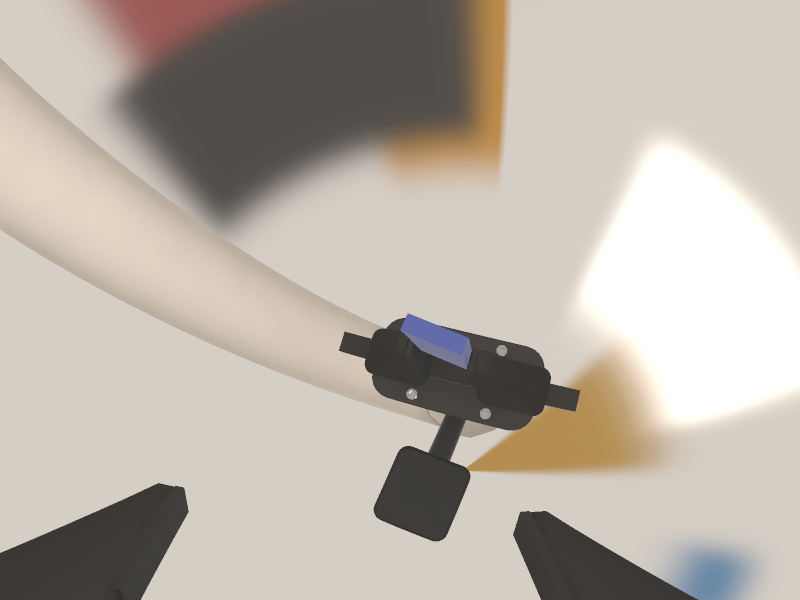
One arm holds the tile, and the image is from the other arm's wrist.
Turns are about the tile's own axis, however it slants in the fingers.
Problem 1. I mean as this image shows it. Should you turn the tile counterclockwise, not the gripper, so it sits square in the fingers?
Yes
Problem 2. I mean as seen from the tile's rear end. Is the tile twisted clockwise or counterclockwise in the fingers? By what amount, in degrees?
Counterclockwise, 8.4°
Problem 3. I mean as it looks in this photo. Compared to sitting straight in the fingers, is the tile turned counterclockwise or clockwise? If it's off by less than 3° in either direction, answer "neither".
Clockwise
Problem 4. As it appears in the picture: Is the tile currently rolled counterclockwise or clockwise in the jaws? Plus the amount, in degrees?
Clockwise, 8.4°
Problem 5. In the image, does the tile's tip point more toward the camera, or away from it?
Toward
